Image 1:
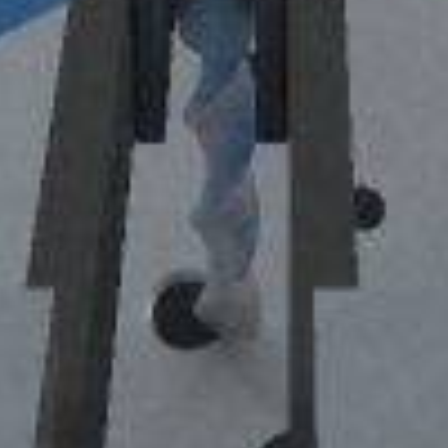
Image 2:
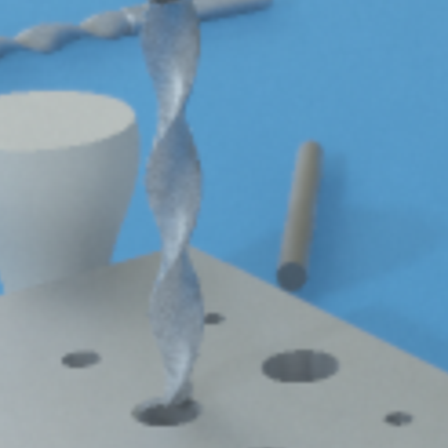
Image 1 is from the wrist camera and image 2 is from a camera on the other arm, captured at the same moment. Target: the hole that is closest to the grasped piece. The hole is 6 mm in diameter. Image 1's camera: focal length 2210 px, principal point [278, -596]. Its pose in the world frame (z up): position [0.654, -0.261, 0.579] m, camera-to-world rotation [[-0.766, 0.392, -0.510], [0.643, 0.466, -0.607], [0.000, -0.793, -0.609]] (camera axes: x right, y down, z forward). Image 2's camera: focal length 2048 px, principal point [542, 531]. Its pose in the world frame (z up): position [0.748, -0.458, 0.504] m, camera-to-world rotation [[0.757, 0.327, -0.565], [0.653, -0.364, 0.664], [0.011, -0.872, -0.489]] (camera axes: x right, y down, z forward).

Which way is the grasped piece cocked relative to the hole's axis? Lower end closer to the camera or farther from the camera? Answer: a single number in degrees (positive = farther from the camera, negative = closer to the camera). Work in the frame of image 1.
3
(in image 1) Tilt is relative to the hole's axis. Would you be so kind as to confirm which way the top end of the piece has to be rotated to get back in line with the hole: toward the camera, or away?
Away
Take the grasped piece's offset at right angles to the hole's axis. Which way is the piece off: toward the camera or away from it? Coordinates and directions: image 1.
Toward the camera, 1 mm.
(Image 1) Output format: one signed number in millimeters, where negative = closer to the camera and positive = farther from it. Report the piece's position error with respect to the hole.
-1
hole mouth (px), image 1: [189, 309]
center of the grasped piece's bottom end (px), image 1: [227, 321]
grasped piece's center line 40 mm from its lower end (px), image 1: [217, 35]
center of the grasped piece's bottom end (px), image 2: [178, 395]
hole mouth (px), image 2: [167, 411]
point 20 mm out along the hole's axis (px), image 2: [151, 225]
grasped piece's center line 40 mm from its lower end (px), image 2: [169, 8]
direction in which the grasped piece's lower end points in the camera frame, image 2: [-0.07, 0.87, 0.48]
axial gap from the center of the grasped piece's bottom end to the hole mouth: 0 mm
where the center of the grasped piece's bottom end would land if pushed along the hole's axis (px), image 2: [178, 397]
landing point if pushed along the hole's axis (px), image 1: [227, 322]
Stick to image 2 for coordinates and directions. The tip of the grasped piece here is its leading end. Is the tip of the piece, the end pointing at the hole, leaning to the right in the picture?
No
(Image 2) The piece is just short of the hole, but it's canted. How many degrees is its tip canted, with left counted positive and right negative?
+3°
